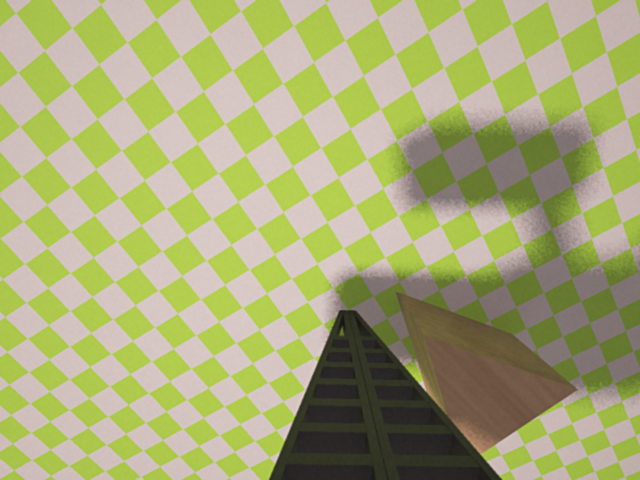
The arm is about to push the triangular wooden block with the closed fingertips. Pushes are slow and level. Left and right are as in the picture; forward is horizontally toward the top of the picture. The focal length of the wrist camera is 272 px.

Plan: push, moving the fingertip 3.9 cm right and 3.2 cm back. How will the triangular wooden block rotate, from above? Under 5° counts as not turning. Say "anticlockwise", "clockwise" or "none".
anticlockwise

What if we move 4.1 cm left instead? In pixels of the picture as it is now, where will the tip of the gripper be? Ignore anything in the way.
[252, 316]

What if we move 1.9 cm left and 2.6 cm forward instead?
[301, 258]

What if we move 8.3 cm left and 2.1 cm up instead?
[121, 348]

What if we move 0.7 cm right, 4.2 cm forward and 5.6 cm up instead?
[418, 274]

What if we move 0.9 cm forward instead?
[347, 296]
